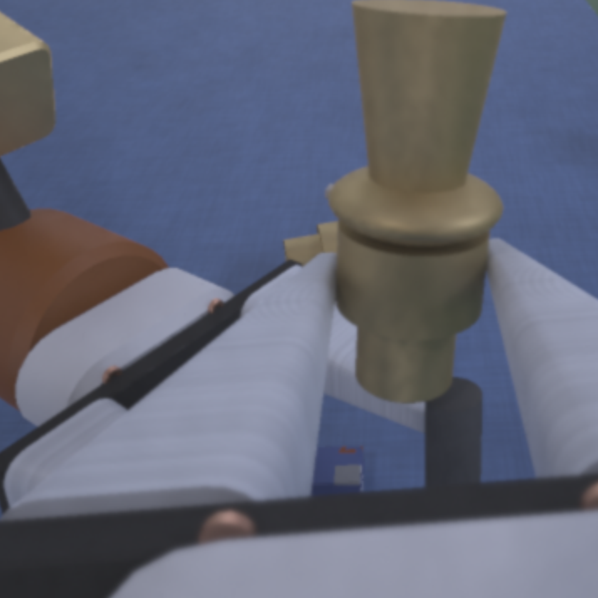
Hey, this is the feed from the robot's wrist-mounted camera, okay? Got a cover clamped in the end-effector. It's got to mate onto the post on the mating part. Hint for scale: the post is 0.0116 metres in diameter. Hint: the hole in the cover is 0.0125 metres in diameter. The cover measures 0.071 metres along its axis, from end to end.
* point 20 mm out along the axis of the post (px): (454, 303)
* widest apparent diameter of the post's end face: 58 px
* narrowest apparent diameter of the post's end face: 35 px
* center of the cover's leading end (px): (403, 374)
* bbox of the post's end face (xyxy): [424, 376, 482, 411]
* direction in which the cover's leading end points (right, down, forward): [-0.06, 0.95, 0.30]
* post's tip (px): (453, 393)
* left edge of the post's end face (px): (424, 393)
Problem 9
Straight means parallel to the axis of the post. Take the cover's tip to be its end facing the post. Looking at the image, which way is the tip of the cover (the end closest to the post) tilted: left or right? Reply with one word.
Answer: left
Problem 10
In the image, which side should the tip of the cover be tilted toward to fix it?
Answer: Right
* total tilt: 4°
